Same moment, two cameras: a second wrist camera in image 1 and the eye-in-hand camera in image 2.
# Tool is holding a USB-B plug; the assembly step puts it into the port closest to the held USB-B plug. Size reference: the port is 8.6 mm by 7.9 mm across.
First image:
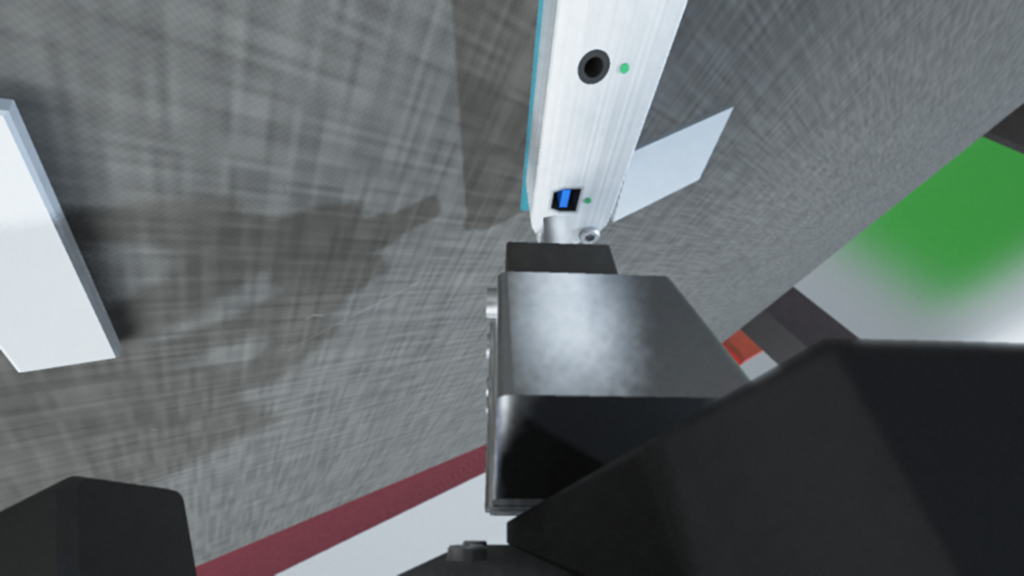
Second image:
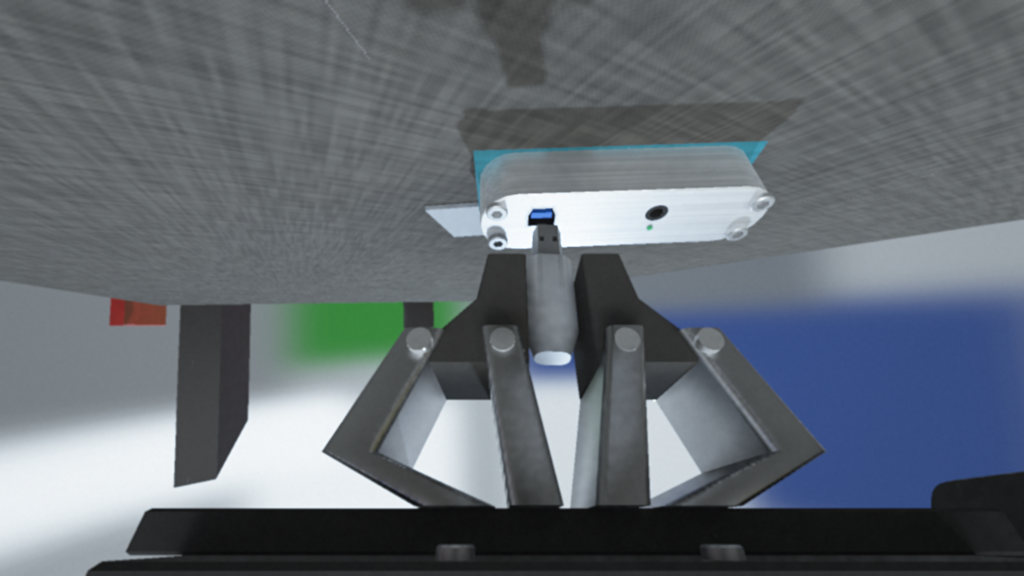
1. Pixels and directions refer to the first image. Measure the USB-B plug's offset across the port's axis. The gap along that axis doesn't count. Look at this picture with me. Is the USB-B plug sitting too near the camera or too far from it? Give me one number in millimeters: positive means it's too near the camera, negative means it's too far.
+1.4 mm

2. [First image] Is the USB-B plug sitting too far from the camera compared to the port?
No

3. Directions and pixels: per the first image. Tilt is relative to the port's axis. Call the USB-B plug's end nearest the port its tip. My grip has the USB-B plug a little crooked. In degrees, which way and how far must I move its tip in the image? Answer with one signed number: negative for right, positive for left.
6°

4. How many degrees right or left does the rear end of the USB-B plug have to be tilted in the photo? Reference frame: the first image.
6° right.

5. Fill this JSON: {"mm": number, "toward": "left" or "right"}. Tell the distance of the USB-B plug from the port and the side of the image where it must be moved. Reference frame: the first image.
{"mm": 4.3, "toward": "right"}
